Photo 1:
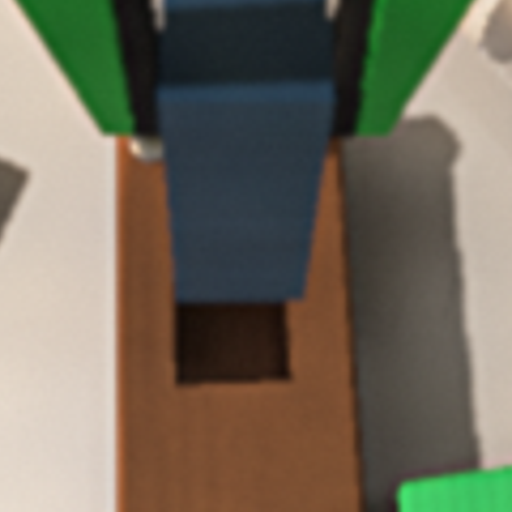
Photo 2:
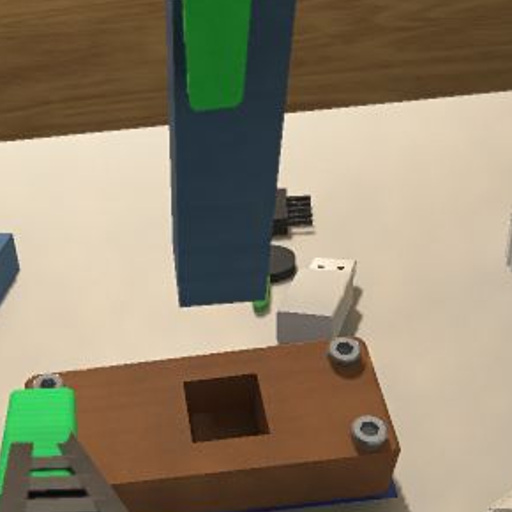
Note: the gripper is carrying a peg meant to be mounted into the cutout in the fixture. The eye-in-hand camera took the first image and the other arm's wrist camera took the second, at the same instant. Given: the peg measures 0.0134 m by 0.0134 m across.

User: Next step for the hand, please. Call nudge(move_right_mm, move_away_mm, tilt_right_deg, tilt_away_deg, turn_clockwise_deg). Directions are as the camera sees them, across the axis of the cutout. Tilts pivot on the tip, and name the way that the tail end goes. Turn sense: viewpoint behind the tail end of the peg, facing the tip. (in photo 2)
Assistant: nudge(1.5, 1.3, -1, 1, -2)
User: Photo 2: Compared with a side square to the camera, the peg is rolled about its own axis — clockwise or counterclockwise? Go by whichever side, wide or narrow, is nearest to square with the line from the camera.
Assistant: counterclockwise
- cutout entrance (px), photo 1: (232, 325)
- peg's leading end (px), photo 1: (239, 240)
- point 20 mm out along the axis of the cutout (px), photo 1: (231, 278)
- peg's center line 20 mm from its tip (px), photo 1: (241, 167)
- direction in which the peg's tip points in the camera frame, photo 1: [-0.01, 0.44, 0.90]
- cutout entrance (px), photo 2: (225, 407)
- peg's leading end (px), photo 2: (217, 273)
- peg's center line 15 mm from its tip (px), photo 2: (219, 200)
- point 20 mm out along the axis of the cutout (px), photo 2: (225, 343)
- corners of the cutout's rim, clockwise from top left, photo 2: (182, 381), (256, 372), (270, 434), (192, 443)
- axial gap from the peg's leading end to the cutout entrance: 39.0 mm
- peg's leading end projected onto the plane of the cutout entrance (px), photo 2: (217, 412)
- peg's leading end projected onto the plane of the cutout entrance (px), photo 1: (240, 337)
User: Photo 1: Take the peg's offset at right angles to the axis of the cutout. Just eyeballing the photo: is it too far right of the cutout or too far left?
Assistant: It's too far right.
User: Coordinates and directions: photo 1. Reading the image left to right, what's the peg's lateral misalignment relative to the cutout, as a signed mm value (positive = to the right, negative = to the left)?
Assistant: +1.0 mm
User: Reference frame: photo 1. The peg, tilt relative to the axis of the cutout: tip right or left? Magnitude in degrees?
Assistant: 0.8° left
